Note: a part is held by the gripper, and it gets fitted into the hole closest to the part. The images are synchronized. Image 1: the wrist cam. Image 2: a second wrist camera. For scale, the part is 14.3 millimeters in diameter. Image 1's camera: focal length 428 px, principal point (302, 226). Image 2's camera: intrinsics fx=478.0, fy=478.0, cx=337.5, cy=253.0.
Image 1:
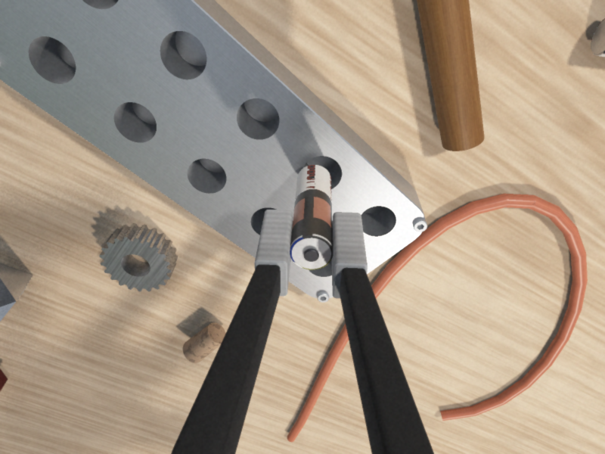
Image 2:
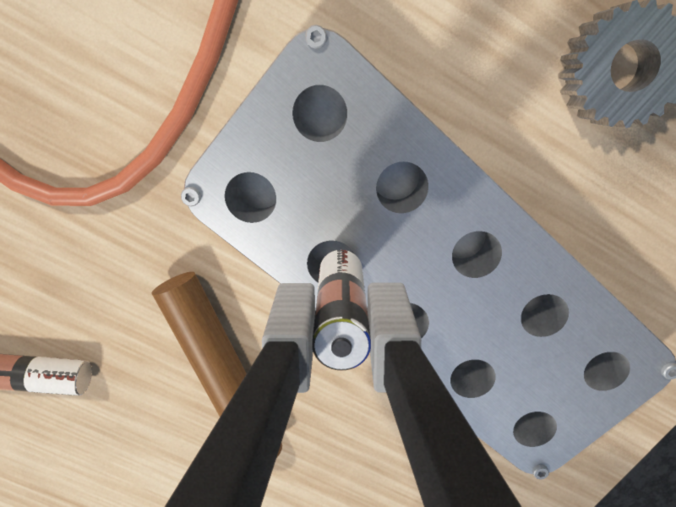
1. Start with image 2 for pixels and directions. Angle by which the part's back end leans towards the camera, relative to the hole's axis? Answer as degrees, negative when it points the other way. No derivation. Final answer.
0
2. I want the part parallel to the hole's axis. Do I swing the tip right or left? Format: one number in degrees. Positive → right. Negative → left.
0
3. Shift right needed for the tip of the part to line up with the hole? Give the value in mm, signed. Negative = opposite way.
-3.3
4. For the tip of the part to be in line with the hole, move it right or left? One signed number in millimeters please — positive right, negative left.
-3.3
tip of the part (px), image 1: (314, 179)
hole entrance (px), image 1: (322, 174)
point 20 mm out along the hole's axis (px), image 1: (321, 198)
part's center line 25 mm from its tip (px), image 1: (312, 212)
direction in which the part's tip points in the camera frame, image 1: [0.04, -0.58, 0.82]
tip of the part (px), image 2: (341, 269)
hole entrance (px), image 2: (331, 263)
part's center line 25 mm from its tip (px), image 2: (341, 301)
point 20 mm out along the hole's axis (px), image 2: (330, 287)
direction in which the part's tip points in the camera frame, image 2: [0.00, -0.34, 0.94]
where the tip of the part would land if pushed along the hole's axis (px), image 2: (341, 264)
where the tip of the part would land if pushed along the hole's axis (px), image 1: (314, 173)
